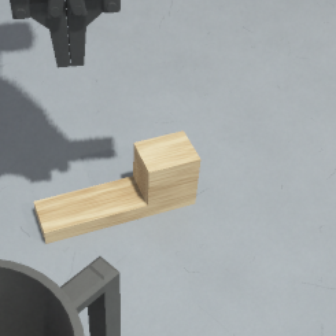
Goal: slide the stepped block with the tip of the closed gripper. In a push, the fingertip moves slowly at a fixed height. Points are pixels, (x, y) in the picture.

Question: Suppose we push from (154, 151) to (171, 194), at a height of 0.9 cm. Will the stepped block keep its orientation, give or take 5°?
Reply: No

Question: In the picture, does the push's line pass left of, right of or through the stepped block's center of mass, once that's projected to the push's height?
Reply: Right of it

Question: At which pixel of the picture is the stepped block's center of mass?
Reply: (139, 186)

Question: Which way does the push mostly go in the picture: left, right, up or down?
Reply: down
